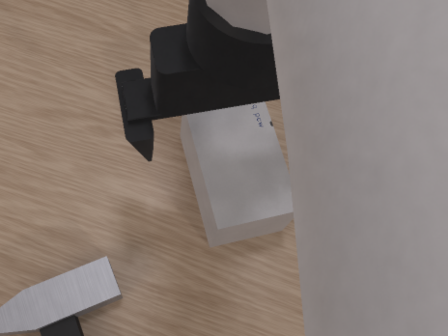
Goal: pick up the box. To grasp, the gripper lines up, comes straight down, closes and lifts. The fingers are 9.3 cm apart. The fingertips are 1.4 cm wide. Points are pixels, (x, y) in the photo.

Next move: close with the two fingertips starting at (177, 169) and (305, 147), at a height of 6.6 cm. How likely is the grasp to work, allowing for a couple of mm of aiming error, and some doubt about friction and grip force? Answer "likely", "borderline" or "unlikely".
borderline
